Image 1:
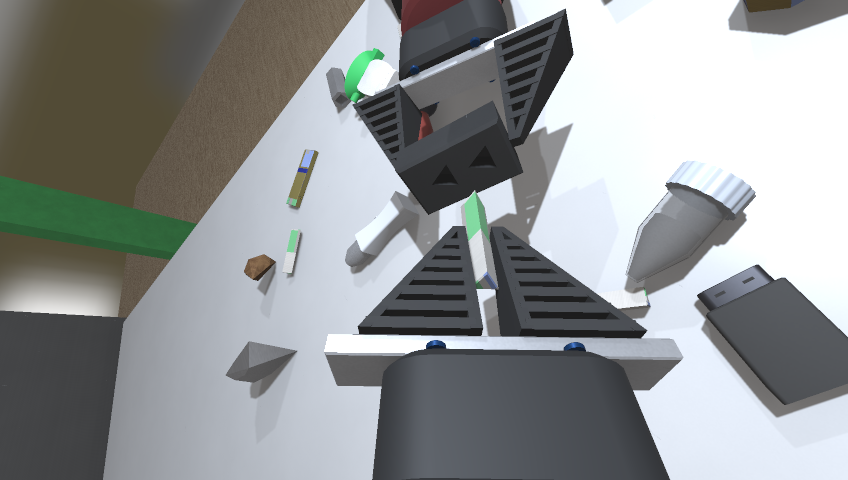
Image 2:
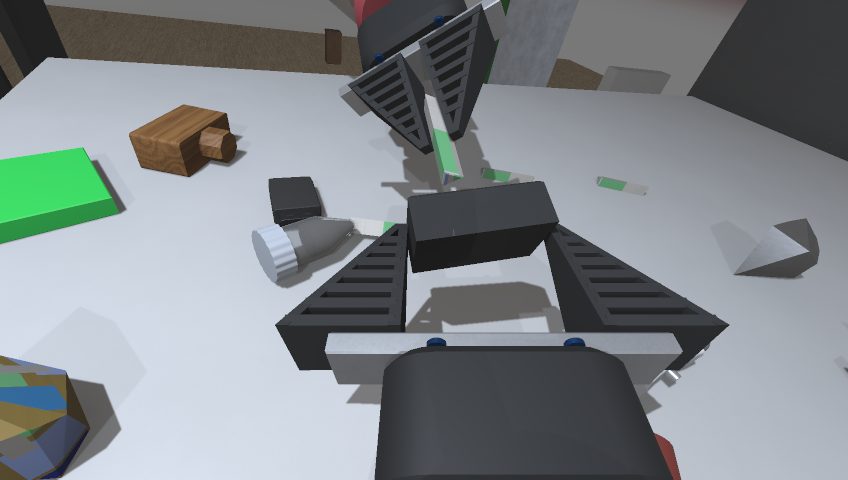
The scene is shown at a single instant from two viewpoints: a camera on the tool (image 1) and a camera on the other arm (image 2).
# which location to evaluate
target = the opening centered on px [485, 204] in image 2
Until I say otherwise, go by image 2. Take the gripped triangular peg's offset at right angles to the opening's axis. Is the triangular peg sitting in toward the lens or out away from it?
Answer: out

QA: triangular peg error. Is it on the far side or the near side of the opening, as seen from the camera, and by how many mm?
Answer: Far side, 1.9 mm

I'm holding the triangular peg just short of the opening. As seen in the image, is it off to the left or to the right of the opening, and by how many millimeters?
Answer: To the left, 11.0 mm

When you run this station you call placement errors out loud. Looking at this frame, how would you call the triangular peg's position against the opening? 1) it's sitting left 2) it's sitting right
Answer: 1

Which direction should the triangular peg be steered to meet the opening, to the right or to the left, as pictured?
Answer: It should be steered to the right.
